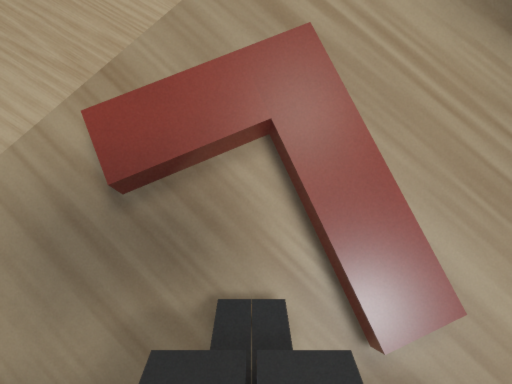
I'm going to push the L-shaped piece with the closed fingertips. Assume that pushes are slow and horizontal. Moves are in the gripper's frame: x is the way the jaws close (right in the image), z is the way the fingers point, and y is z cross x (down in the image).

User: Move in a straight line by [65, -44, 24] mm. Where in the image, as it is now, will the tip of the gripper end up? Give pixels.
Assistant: [457, 154]

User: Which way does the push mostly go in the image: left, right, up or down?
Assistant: right

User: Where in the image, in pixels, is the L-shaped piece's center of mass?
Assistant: [283, 158]

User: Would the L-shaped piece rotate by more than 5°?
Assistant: Yes
